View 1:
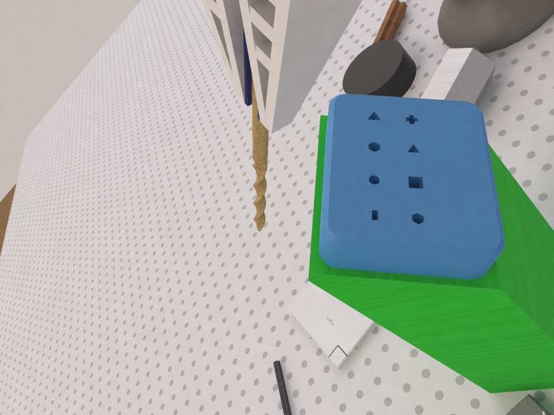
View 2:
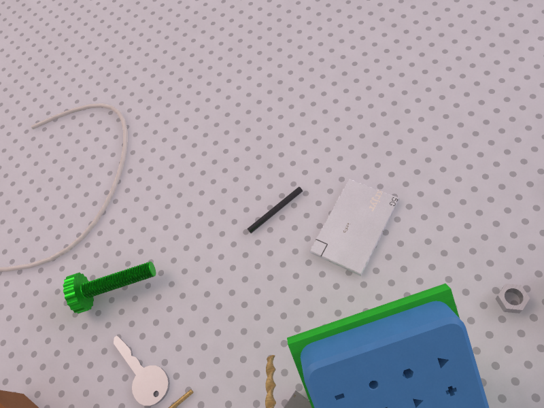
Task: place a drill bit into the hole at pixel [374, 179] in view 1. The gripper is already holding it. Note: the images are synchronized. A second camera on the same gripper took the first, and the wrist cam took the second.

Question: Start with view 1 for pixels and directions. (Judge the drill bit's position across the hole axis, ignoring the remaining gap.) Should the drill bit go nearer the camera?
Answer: No

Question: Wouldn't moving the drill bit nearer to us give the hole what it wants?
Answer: No

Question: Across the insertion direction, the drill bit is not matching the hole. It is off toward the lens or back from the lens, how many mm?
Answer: Toward the lens, 29.7 mm.

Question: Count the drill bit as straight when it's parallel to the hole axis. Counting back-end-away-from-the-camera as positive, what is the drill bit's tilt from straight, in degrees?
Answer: -3.0 degrees

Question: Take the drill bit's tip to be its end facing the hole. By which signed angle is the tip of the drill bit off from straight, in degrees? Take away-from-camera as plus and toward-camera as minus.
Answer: +3.0°

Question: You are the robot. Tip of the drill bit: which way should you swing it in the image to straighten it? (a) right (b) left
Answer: a

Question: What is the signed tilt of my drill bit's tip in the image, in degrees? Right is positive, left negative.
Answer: -3.1°

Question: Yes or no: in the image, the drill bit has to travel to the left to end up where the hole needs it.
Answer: No

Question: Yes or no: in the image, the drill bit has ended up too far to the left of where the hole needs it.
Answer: Yes

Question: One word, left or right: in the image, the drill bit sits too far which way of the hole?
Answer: left
